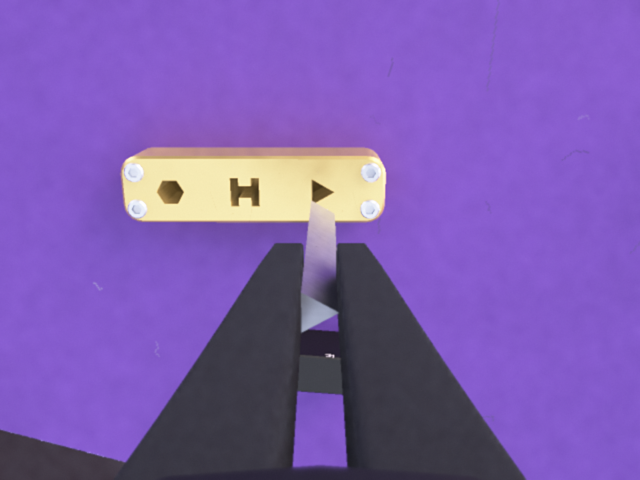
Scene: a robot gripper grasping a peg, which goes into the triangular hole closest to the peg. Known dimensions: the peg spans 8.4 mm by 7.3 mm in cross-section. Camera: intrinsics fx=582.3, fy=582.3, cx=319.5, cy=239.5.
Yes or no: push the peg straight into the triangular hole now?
Yes. It's lined up and straight, so push it straight in.
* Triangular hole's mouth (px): (319, 192)
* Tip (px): (319, 213)
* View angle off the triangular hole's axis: 13.1°
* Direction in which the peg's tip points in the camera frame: [0.01, -0.31, 0.95]
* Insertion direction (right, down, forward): [0.00, -0.31, 0.95]
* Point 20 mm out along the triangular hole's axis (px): (318, 206)
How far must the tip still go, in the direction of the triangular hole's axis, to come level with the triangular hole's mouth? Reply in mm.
Unclear from nearly end-on: probably 13 to 35 mm. A side view would help.
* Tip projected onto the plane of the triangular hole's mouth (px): (319, 192)
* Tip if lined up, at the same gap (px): (318, 213)
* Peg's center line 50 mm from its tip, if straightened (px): (317, 270)
